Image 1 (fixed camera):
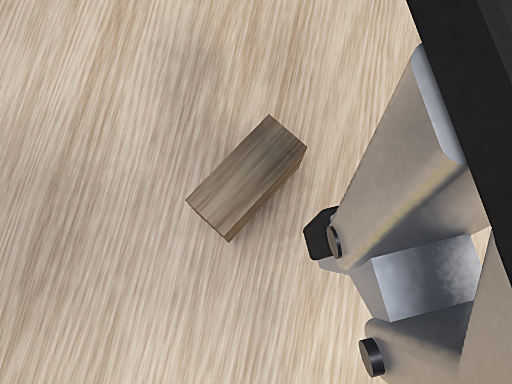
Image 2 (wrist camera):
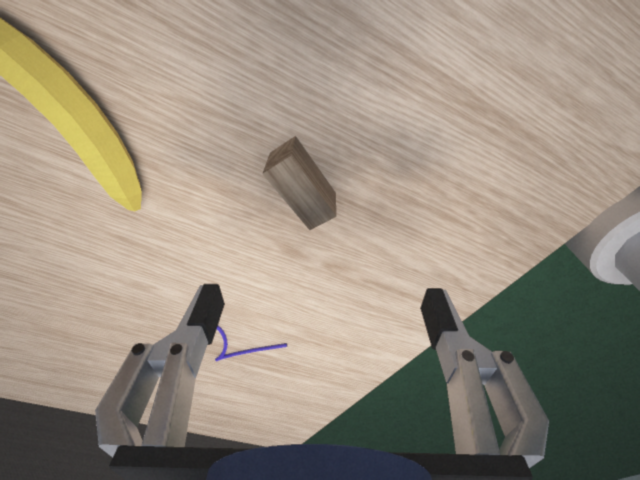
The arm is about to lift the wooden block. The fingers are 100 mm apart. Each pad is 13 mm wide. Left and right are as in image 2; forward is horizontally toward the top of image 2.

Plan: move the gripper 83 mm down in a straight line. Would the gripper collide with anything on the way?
No.
